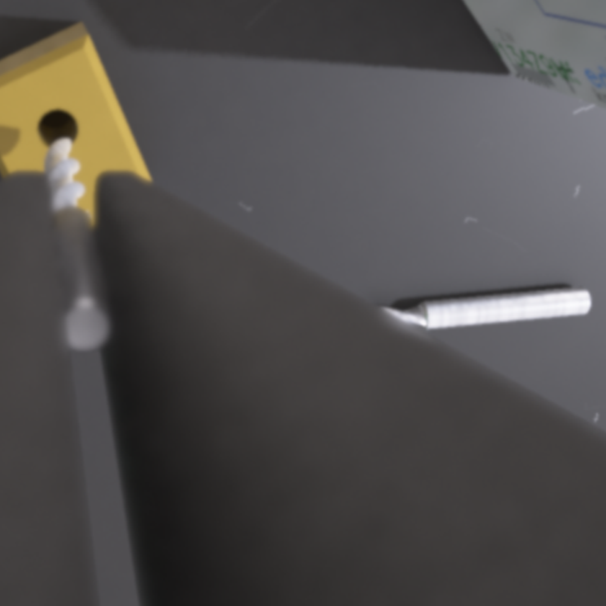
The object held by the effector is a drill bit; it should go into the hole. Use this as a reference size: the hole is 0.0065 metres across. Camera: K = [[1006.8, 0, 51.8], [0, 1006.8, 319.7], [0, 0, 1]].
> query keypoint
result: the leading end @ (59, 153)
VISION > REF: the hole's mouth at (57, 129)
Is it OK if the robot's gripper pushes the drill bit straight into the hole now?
Not yet. Move the drill bit 2.3 mm toward the top of the picture. Then push it straight in.
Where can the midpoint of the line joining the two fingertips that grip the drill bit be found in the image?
(71, 239)
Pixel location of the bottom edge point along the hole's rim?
(57, 150)
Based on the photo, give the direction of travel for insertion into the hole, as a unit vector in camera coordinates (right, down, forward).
[-0.03, -0.38, 0.92]
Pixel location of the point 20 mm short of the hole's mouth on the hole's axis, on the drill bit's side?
(62, 159)
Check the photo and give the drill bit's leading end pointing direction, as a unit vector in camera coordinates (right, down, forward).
[-0.03, -0.38, 0.92]
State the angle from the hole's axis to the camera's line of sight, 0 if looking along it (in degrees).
12°
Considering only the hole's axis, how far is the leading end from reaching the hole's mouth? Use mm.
Unclear from nearly end-on: about 1 to 18 mm. A side view would help.
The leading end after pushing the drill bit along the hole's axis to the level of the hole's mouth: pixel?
(58, 144)
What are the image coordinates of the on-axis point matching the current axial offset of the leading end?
(59, 137)
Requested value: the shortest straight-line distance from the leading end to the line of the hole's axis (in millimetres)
2.3 mm
